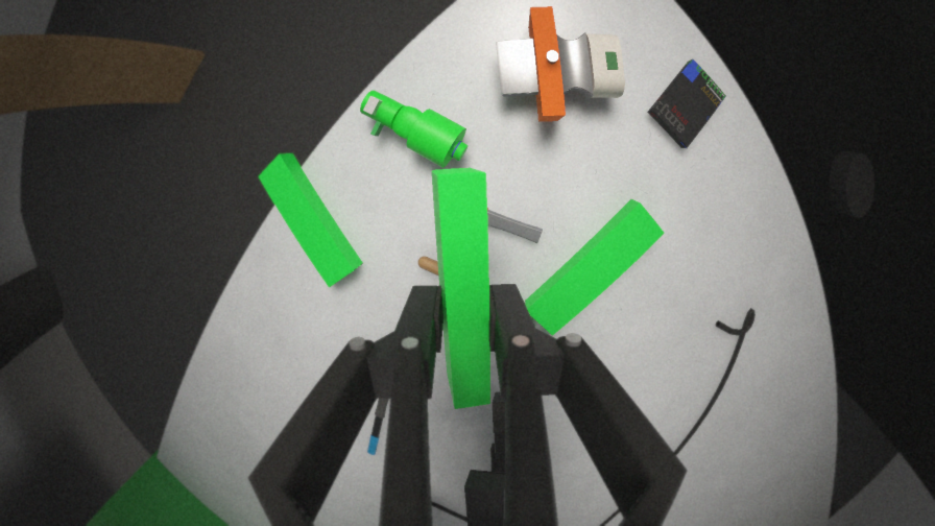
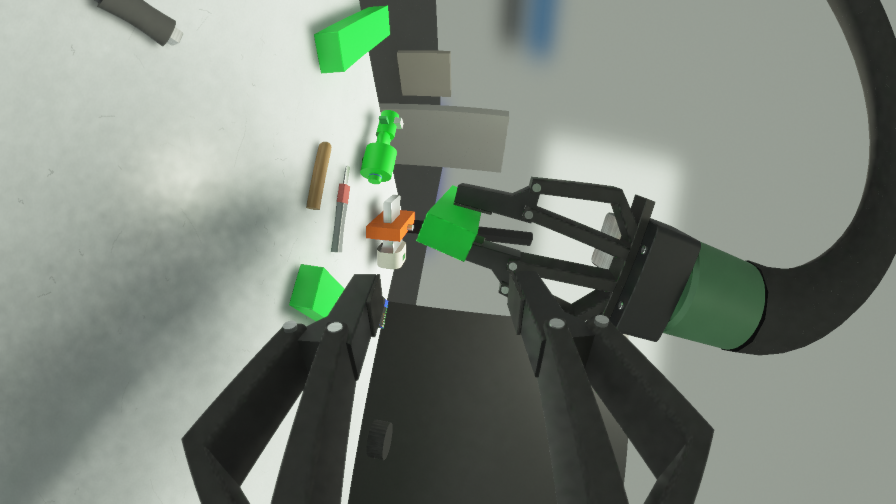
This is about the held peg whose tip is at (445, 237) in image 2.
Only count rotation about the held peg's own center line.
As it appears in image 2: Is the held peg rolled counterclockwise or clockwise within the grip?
clockwise

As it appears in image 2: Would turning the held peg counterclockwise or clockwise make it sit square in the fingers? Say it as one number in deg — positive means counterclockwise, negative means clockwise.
9

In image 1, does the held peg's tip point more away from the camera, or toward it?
away

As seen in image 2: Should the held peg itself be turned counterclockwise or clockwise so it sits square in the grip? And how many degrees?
9 degrees counterclockwise
